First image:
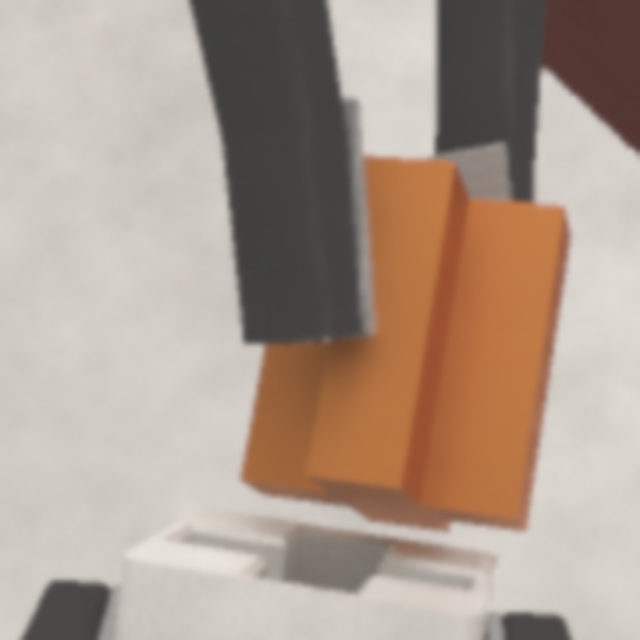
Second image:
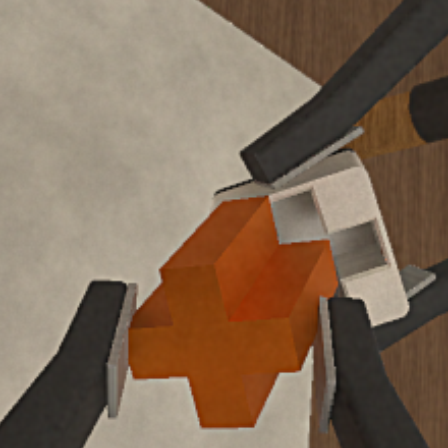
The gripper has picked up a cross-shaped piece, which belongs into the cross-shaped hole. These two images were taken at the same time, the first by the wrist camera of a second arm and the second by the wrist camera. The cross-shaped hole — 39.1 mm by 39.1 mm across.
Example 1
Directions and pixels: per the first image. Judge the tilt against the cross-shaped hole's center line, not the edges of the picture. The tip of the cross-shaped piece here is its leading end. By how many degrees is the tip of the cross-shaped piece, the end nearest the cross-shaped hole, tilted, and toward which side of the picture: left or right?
2° to the left
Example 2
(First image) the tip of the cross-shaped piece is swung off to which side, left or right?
left
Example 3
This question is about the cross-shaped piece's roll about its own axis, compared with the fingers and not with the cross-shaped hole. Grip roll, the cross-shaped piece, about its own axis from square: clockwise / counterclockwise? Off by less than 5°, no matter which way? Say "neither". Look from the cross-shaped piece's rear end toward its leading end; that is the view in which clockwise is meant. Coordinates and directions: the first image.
counterclockwise
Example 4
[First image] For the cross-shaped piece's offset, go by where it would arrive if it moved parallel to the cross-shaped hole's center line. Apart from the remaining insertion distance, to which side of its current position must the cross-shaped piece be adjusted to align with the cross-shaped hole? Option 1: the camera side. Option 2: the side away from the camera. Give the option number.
1
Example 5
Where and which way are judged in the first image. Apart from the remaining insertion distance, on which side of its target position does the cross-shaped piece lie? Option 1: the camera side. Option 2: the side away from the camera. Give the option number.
2
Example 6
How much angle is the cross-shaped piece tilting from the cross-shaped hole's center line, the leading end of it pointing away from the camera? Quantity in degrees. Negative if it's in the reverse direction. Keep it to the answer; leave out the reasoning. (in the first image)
-16
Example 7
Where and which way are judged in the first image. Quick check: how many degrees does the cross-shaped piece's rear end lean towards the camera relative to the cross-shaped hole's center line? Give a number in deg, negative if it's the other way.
-16
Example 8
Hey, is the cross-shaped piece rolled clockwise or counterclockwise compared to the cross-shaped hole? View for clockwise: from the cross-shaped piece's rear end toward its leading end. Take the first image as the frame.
clockwise
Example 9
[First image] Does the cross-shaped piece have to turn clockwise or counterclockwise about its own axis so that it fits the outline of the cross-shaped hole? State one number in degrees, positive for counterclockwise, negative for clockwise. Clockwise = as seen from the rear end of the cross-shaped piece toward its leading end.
7
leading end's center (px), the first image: (383, 506)
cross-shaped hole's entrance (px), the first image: (326, 555)
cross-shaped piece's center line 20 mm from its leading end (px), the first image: (406, 367)
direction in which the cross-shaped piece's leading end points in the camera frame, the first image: [-0.17, 0.97, -0.15]
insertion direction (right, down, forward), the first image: [-0.13, 0.98, 0.13]
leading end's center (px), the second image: (261, 268)
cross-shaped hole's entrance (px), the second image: (309, 266)
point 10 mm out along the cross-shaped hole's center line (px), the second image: (311, 278)
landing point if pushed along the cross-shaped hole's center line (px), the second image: (261, 261)
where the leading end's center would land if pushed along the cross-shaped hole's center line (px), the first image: (377, 547)
